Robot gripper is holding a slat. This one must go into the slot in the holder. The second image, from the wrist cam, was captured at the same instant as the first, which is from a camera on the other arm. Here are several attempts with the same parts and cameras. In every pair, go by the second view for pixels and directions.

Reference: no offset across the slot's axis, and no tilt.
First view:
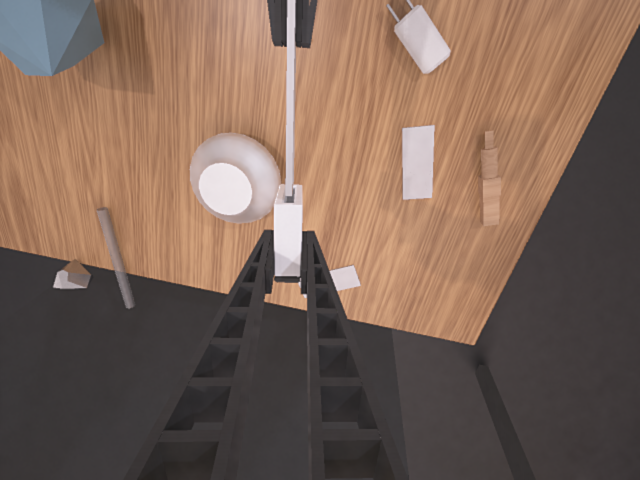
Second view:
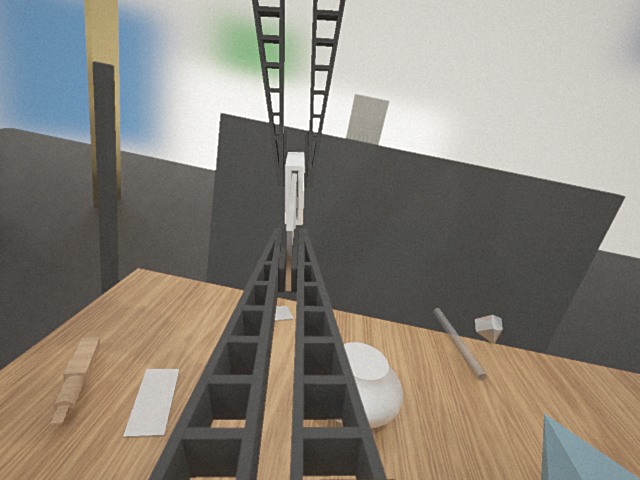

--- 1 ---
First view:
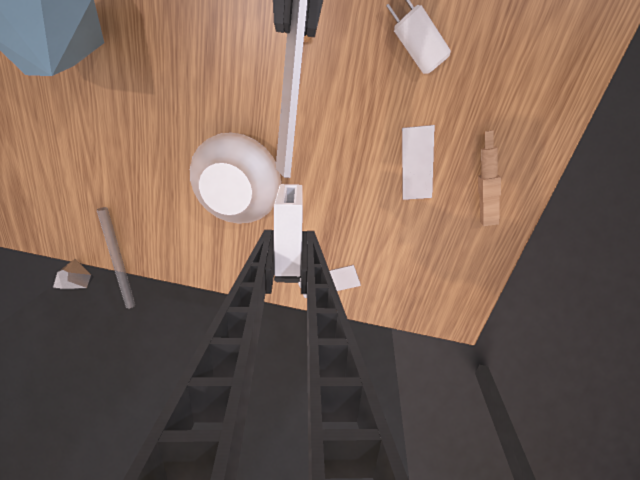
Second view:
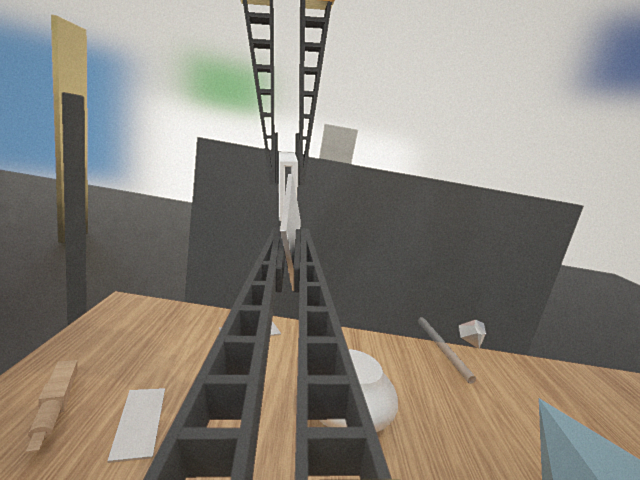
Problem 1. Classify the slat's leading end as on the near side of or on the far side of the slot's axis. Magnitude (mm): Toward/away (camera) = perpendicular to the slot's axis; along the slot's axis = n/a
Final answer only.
Far side, 2 mm

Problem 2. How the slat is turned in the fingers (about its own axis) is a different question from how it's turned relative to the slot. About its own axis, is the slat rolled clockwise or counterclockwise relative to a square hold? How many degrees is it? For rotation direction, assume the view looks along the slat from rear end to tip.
Counterclockwise, 10.1°

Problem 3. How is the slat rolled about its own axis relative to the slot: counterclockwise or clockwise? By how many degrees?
Counterclockwise, 10.1°

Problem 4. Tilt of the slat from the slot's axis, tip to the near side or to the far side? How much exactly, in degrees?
Near side, 4.1°

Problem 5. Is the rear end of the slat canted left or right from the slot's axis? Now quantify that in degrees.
Left, 5.3°
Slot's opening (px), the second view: [288, 191]
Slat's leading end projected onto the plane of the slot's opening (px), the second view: [293, 193]

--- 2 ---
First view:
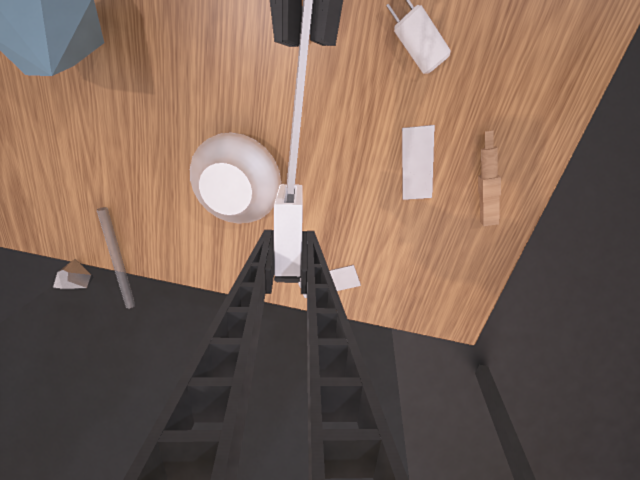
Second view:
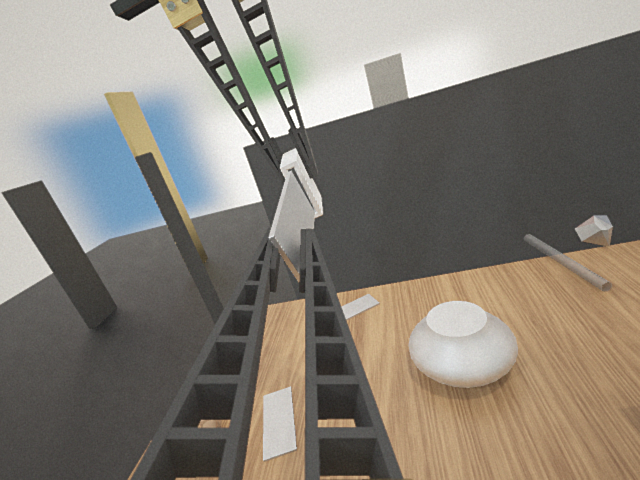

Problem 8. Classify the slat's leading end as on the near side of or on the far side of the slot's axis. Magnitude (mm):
Near side, 1 mm

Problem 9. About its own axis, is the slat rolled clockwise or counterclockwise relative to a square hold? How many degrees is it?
Counterclockwise, 29.6°

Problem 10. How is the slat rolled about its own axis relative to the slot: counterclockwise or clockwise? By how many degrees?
Counterclockwise, 2.4°

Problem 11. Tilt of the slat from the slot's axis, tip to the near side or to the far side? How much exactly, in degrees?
Near side, 3.3°

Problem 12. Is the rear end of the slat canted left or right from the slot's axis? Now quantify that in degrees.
Left, 3.3°
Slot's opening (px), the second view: [302, 192]
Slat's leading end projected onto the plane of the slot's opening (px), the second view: [301, 191]

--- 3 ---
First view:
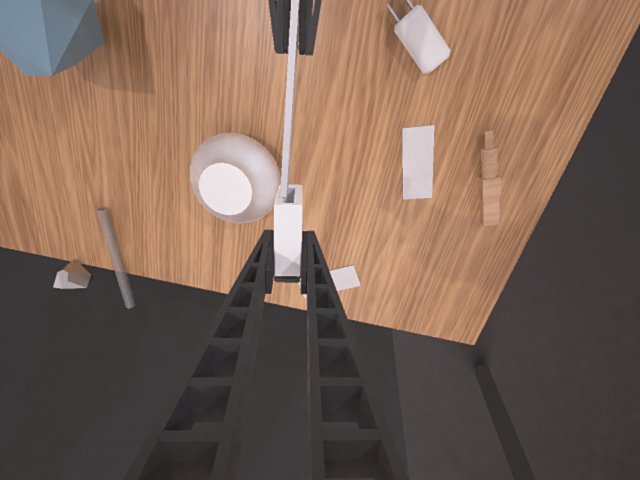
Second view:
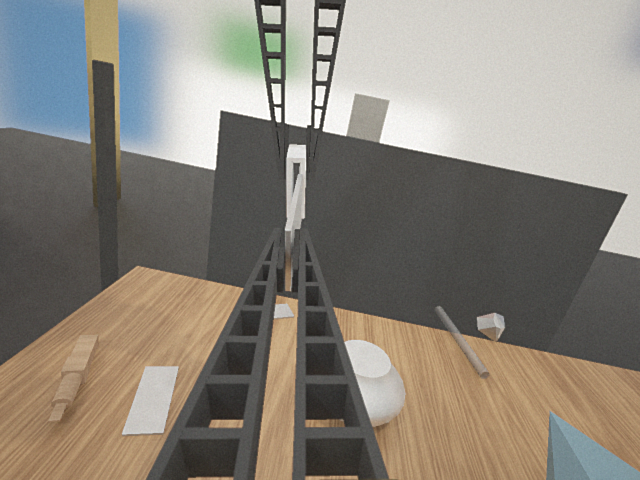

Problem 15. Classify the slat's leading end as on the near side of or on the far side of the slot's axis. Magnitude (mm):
Far side, 5 mm

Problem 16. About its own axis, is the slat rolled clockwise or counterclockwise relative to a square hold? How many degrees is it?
0.0°

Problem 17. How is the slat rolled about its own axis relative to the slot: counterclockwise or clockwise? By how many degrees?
0.0°

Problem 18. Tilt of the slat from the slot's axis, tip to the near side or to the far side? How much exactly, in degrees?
Near side, 0.1°

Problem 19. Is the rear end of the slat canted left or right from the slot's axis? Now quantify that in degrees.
Left, 3.0°
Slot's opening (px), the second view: [295, 189]
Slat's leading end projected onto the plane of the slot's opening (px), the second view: [299, 197]

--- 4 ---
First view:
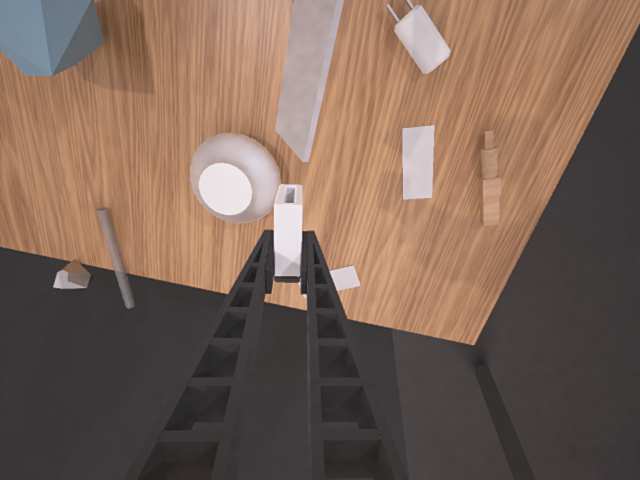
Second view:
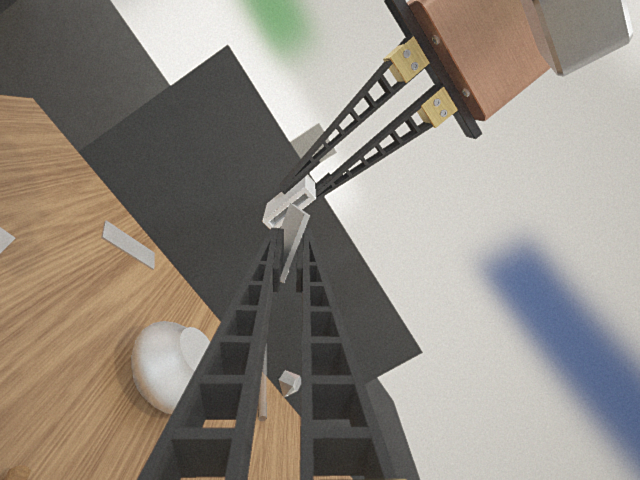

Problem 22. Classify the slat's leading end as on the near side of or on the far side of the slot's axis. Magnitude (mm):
Far side, 2 mm

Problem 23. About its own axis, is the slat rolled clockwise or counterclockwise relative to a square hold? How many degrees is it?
Clockwise, 19.4°

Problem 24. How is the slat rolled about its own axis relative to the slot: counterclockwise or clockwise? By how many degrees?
Counterclockwise, 27.2°

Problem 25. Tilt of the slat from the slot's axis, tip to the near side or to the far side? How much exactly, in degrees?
Far side, 19.7°

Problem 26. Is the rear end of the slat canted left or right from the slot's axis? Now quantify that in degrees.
Right, 4.5°
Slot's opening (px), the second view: [288, 210]
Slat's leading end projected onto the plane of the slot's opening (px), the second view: [285, 213]

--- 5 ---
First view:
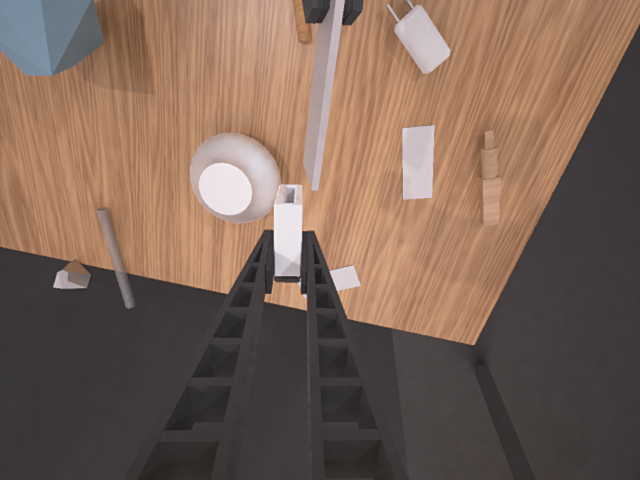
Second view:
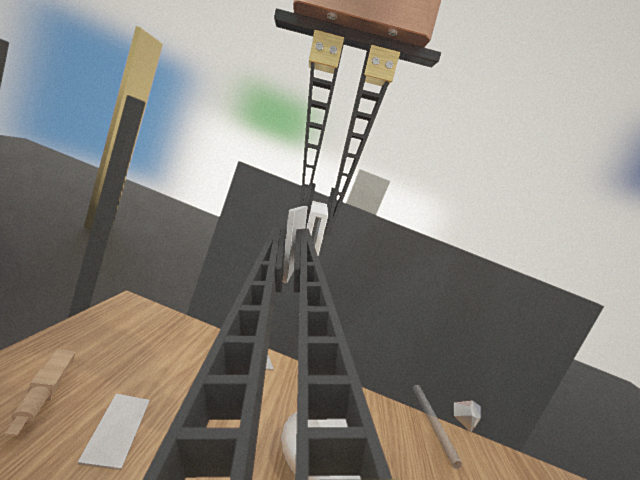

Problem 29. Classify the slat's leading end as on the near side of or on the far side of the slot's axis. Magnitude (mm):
Near side, 8 mm

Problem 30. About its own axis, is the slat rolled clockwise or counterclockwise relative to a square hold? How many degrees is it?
Clockwise, 4.7°

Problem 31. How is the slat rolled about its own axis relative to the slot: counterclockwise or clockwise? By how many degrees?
Counterclockwise, 6.7°

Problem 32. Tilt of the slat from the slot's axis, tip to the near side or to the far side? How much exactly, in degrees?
Far side, 10.9°

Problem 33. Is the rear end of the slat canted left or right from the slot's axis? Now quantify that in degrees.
Left, 3.3°
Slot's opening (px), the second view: [313, 240]
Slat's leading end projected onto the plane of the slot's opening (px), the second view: [303, 226]
